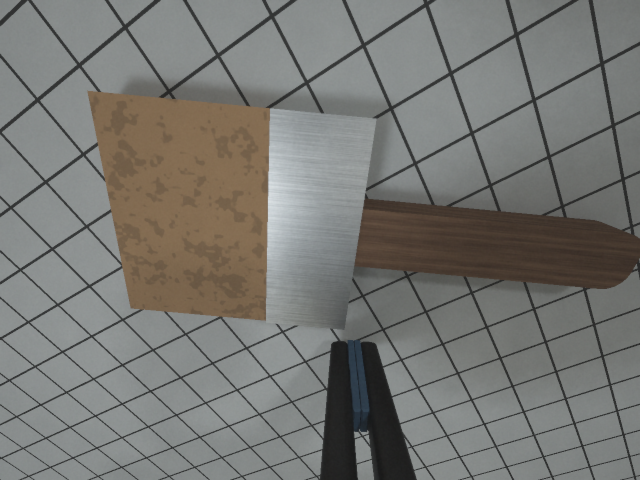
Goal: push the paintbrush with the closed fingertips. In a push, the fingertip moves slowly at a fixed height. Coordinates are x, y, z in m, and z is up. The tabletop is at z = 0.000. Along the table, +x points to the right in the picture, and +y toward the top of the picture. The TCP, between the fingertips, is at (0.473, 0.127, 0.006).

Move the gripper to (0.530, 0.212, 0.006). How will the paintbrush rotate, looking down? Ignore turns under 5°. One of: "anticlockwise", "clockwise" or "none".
anticlockwise
